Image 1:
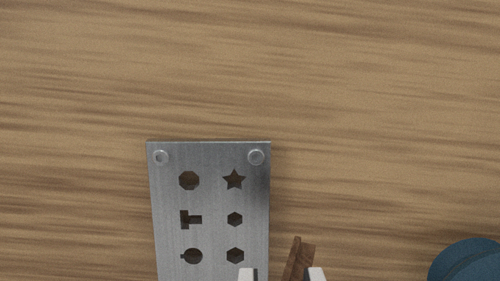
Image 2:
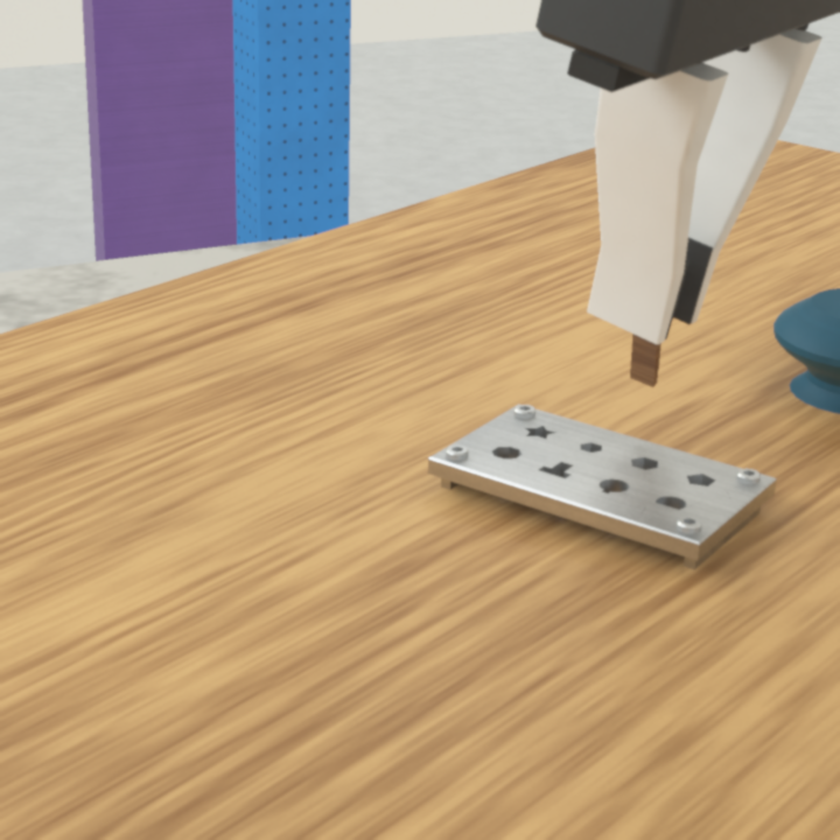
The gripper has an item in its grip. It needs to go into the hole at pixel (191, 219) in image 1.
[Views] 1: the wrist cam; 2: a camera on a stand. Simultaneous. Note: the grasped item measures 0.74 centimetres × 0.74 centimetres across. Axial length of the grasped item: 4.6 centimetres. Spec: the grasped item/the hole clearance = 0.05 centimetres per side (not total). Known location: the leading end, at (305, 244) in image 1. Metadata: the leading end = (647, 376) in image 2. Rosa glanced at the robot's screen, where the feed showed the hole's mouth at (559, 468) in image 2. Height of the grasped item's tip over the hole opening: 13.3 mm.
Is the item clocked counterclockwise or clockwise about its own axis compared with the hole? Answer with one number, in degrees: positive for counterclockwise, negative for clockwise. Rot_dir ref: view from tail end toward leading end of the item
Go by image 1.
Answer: 0
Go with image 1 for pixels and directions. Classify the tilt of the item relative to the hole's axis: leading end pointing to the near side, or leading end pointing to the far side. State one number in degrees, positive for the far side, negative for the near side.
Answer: -9
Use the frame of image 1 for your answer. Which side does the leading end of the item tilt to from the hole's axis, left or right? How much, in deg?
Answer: Right, 19°
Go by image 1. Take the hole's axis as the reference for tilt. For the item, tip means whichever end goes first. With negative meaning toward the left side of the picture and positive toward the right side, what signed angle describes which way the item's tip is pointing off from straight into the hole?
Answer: +19°
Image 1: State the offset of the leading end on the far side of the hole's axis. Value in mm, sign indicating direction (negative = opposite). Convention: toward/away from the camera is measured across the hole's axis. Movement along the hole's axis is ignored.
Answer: 3
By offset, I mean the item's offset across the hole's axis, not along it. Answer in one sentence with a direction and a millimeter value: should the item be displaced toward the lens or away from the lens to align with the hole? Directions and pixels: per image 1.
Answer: It should be displaced 3 mm toward the lens.
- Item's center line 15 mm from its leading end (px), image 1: (296, 276)
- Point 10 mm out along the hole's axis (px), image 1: (187, 233)
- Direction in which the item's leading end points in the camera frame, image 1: [0.31, -0.41, 0.86]
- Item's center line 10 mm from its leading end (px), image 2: (650, 349)
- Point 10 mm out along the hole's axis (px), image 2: (561, 434)
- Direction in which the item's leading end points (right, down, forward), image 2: [0.04, 0.71, 0.71]
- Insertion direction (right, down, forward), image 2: [-0.03, 0.91, 0.41]
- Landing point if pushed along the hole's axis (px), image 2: (644, 420)
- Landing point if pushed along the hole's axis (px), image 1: (299, 225)
